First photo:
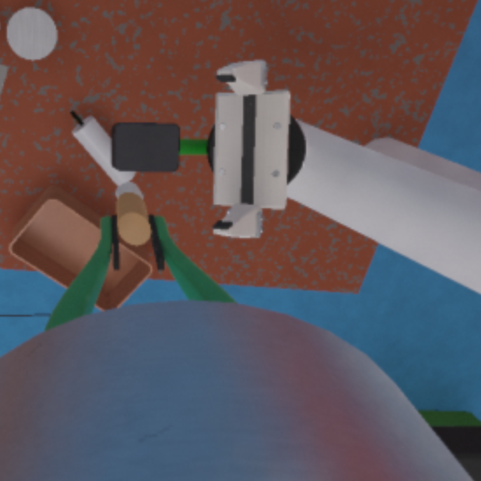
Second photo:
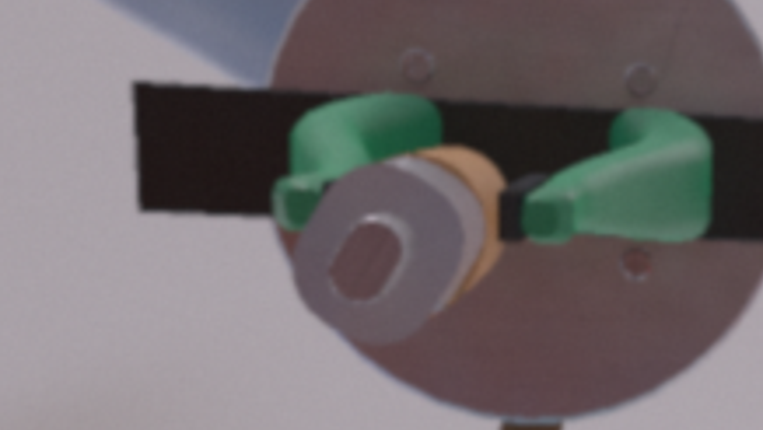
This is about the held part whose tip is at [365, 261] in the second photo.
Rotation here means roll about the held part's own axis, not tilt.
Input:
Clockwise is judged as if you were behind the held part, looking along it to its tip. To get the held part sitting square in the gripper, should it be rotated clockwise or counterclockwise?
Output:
clockwise

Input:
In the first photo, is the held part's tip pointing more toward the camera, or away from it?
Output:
away

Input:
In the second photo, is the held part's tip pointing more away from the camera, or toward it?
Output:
toward
